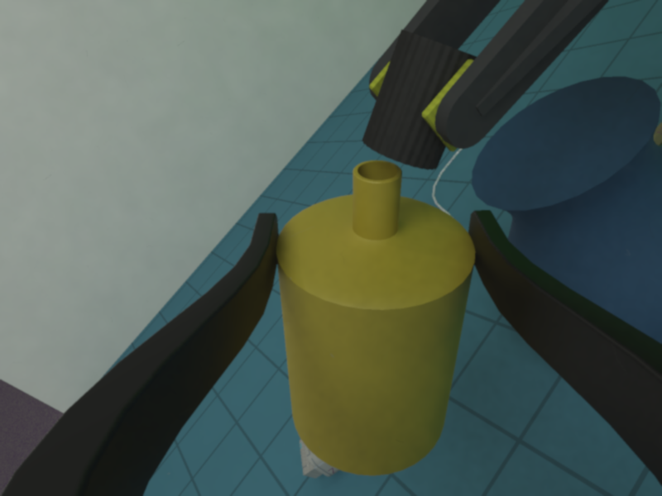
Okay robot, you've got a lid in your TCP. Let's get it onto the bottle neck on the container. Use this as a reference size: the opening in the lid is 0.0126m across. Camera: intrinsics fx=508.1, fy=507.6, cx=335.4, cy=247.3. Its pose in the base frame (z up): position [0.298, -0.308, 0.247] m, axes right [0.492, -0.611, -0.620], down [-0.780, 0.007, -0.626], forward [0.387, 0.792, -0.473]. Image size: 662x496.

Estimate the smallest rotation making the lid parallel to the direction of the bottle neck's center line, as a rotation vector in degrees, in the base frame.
[-10, -19, -6]
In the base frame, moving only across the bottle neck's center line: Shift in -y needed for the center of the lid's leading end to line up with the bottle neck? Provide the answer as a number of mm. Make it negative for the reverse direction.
-4
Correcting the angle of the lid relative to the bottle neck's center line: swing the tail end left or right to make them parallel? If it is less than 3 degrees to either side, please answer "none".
left
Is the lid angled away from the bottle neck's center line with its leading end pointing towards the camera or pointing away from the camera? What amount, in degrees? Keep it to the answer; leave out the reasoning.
towards, 12.9 degrees
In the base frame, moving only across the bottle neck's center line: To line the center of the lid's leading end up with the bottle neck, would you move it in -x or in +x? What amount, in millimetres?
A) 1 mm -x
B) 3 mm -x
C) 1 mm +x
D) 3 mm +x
A
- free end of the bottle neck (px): (377, 170)
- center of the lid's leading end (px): (399, 153)
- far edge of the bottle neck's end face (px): (378, 159)
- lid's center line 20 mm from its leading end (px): (433, 66)
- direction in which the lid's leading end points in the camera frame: [-0.32, 0.86, 0.40]
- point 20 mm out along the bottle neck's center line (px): (380, 87)
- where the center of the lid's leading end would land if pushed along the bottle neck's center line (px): (398, 173)
